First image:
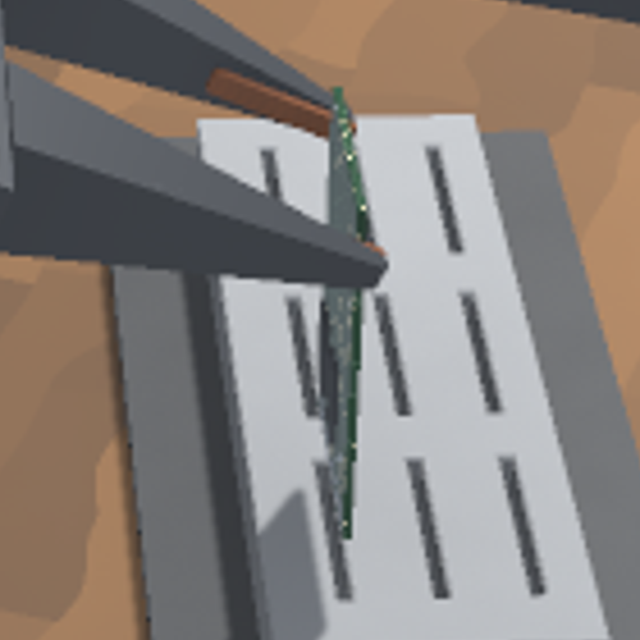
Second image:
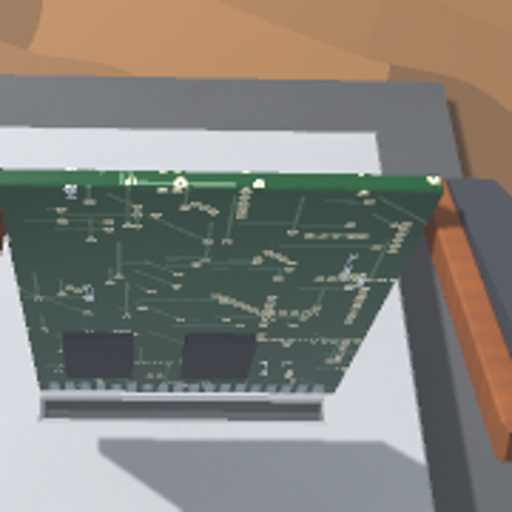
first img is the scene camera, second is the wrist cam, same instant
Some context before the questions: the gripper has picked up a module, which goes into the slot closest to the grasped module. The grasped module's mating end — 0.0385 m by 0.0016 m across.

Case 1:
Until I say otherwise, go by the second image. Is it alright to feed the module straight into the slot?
Yes. It's lined up and straight, so slide it straight in.
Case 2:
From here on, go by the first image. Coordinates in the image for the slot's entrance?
(332, 528)
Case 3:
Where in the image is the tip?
(334, 471)
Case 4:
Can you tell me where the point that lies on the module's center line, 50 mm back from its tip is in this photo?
(346, 213)
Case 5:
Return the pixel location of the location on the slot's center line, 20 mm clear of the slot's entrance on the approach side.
(337, 431)
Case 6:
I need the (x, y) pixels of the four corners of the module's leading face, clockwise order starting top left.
(318, 406), (327, 406), (351, 539), (341, 539)
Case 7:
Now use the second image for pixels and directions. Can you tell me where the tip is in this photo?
(187, 386)
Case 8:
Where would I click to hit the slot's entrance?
(184, 409)
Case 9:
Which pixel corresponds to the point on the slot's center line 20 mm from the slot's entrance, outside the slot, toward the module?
(191, 365)
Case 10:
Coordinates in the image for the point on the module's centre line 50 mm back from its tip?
(212, 235)
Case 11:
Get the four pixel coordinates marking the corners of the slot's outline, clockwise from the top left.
(44, 398), (322, 401), (324, 420), (43, 417)
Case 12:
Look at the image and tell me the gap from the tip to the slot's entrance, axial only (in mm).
11.8 mm
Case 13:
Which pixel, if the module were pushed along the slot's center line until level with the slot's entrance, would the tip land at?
(183, 410)
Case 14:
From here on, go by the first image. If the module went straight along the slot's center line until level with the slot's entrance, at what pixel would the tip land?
(331, 528)
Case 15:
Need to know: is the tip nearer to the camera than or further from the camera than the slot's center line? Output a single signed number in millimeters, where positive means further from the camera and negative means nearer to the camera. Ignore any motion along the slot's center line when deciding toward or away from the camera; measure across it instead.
+0.1
